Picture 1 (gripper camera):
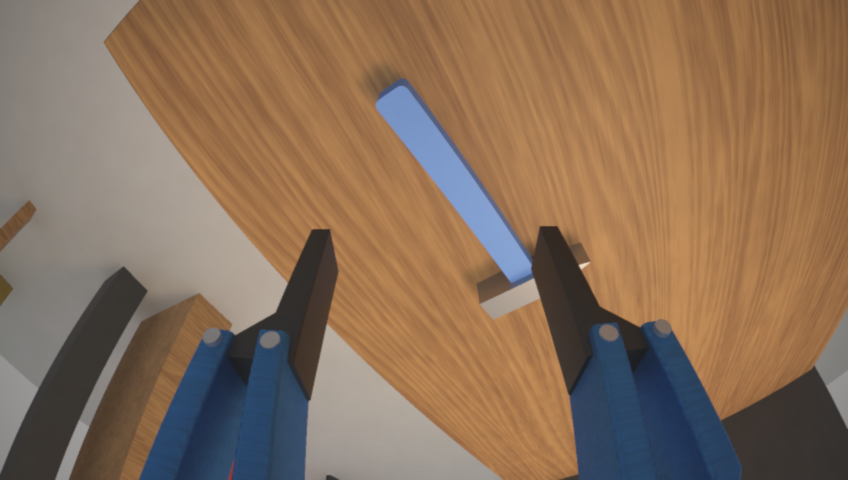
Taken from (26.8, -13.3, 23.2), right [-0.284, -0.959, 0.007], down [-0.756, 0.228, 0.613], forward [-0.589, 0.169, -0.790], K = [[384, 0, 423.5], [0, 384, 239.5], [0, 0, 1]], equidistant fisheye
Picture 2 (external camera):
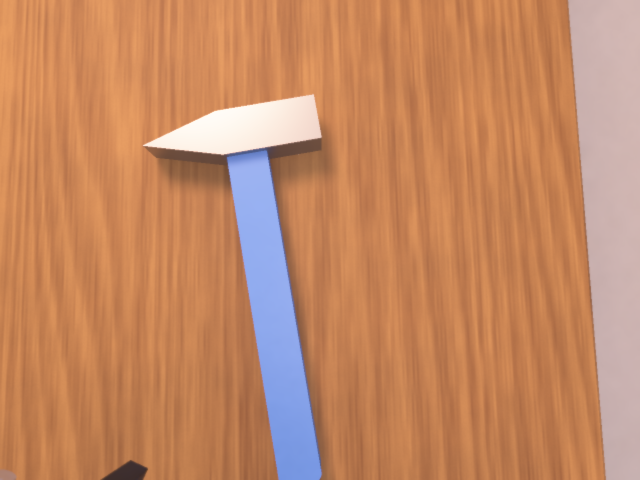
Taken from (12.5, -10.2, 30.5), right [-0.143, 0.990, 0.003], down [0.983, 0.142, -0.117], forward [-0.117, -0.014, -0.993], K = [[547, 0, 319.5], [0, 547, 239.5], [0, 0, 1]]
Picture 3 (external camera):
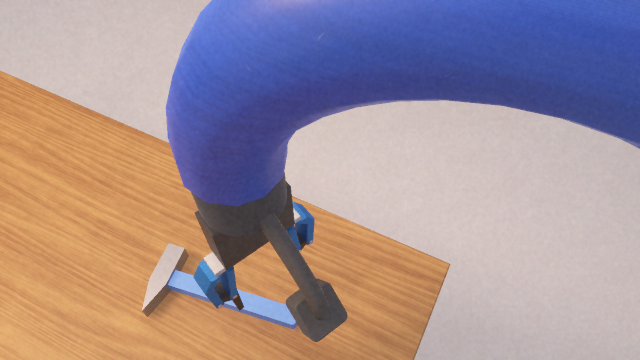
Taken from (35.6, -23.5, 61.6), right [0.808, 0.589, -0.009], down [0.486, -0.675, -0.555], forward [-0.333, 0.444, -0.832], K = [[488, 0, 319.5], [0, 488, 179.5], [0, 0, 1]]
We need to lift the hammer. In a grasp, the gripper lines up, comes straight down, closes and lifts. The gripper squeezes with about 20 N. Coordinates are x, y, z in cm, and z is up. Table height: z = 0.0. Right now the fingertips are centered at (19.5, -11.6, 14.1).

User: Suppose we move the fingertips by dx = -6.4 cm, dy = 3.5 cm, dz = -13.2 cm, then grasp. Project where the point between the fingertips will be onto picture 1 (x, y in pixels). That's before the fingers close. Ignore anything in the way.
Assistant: (405, 209)

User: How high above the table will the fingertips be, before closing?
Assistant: 0.8 cm

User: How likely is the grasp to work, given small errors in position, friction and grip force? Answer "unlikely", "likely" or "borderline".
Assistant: unlikely

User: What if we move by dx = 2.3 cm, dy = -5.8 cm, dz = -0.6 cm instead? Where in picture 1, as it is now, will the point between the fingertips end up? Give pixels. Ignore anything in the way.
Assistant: (607, 132)

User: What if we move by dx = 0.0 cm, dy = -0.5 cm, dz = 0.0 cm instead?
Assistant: (450, 246)

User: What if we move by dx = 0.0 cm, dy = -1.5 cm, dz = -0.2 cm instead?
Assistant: (481, 235)

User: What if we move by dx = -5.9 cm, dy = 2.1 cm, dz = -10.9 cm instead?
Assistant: (423, 217)

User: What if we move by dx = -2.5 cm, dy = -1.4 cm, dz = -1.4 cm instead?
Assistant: (487, 266)

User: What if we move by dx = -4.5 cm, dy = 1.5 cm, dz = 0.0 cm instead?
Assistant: (429, 344)

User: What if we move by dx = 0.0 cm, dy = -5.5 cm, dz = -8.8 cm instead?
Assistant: (535, 112)

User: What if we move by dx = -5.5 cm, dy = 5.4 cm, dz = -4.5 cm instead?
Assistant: (360, 297)
